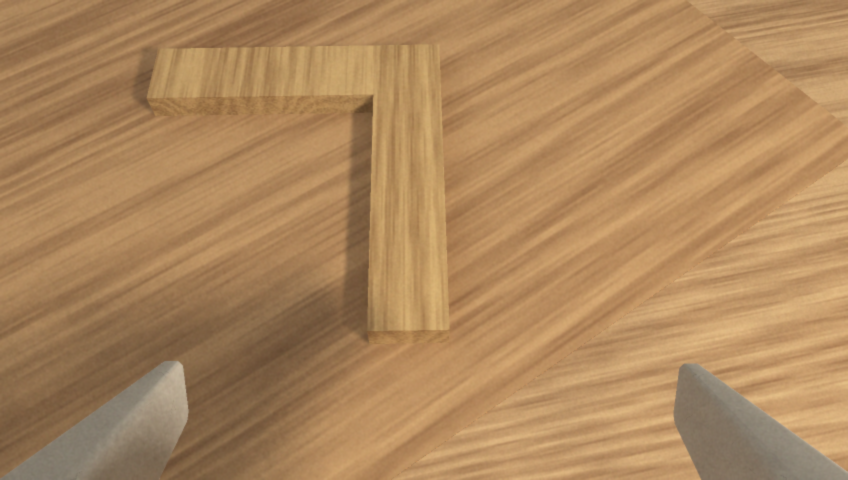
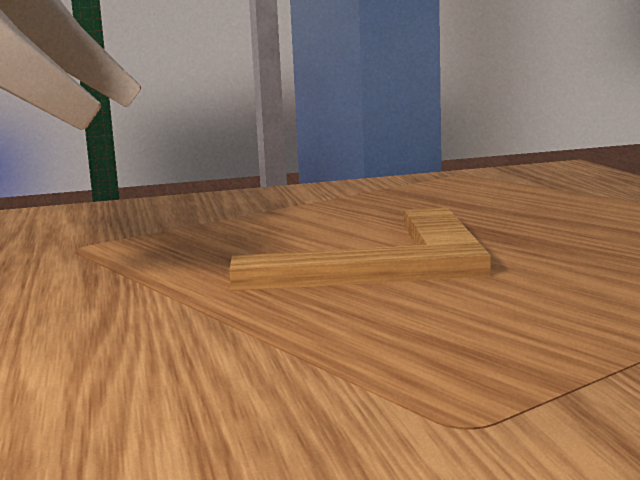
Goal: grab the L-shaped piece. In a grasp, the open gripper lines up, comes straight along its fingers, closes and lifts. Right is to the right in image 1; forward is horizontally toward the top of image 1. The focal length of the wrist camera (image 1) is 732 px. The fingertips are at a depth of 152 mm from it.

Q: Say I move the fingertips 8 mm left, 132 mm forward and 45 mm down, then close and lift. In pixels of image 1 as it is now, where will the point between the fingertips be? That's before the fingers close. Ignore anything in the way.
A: [406, 72]

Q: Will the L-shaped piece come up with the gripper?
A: No
